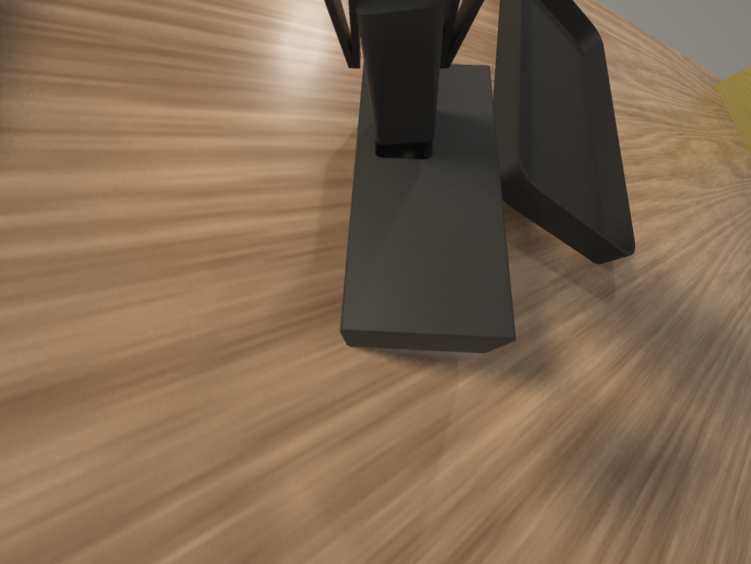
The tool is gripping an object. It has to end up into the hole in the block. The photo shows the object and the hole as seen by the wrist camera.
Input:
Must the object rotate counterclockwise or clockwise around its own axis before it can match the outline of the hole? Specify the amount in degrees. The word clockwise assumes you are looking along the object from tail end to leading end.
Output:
3° clockwise
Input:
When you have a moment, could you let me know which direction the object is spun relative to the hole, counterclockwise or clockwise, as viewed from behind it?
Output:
Counterclockwise
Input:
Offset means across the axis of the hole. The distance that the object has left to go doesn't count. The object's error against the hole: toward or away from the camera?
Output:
Away
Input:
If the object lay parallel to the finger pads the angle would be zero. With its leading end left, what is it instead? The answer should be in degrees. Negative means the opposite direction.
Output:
-6
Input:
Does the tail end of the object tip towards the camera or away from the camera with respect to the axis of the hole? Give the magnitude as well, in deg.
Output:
3° towards
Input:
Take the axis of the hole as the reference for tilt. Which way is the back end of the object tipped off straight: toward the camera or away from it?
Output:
The back end is tipped toward the camera.
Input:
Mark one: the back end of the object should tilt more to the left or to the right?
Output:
right
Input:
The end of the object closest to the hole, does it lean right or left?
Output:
It leans right.
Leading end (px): (404, 119)
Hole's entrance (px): (404, 135)
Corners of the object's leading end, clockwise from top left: (375, 100), (431, 94), (434, 140), (375, 145)
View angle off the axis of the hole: 44°
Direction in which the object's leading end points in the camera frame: [0.11, 0.30, 0.95]
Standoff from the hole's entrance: 4.2 mm
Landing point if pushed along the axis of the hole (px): (403, 130)
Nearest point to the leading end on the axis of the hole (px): (405, 125)
